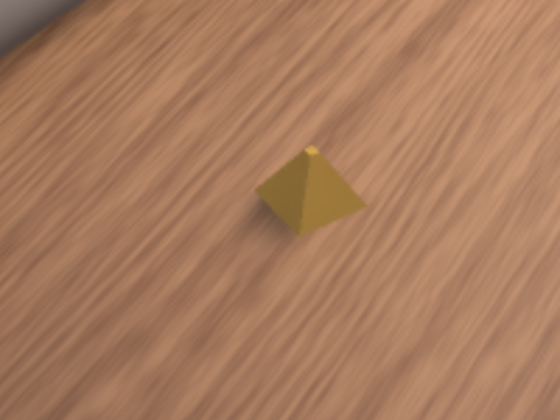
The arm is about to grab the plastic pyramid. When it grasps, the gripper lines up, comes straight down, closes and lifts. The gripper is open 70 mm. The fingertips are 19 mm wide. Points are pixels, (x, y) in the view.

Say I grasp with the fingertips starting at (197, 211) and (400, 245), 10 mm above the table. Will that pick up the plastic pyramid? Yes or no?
No
